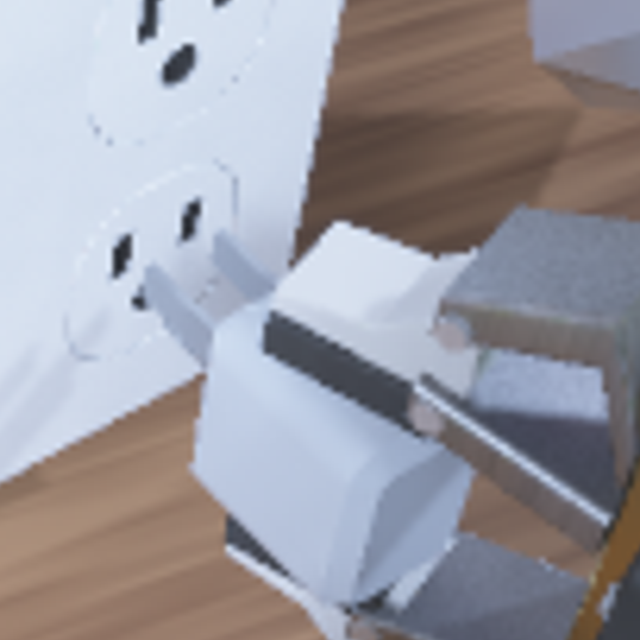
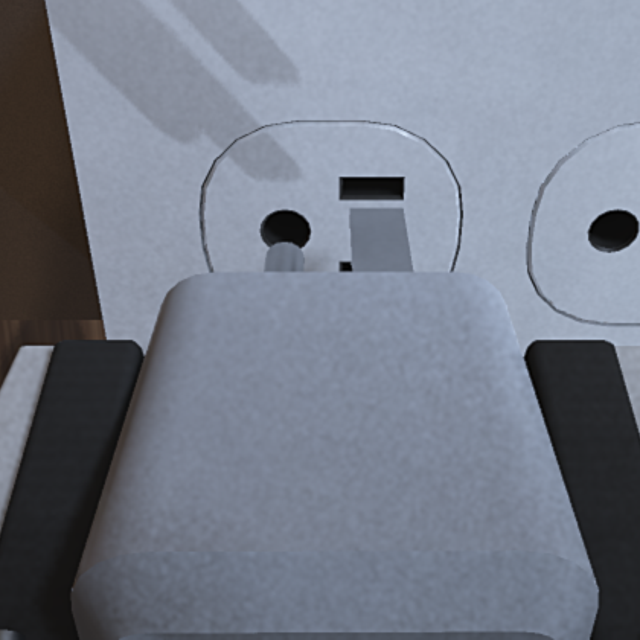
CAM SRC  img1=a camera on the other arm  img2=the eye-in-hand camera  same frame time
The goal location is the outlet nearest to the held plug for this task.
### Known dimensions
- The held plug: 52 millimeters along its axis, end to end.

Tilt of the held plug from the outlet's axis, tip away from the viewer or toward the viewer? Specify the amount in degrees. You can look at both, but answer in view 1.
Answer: 0 degrees
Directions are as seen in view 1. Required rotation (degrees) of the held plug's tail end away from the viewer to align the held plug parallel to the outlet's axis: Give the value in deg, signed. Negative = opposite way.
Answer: 0
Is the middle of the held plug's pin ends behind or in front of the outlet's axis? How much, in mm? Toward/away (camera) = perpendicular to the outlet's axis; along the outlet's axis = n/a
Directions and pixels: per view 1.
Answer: 0.2 mm in front
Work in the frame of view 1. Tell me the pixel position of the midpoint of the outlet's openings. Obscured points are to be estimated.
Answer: (153, 264)
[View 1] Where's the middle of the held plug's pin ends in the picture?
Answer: (177, 286)
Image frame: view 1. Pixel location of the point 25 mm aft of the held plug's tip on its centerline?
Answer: (288, 393)
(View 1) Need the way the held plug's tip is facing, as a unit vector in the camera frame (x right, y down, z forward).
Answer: [-0.58, -0.67, 0.46]
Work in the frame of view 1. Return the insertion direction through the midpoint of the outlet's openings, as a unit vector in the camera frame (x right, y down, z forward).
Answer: [-0.58, -0.68, 0.45]
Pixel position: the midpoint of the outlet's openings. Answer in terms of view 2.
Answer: (331, 231)
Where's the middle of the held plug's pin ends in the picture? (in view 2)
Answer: (333, 256)
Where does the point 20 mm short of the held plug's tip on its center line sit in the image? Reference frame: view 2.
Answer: (333, 369)
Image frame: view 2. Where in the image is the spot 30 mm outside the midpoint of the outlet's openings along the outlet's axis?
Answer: (330, 401)
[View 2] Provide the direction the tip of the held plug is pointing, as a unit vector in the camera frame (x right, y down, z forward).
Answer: [0.00, -0.48, 0.88]
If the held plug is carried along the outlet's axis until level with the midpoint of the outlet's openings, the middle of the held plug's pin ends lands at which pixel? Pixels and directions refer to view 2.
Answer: (333, 231)
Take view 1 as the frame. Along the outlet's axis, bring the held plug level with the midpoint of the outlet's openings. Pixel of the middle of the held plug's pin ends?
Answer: (153, 263)
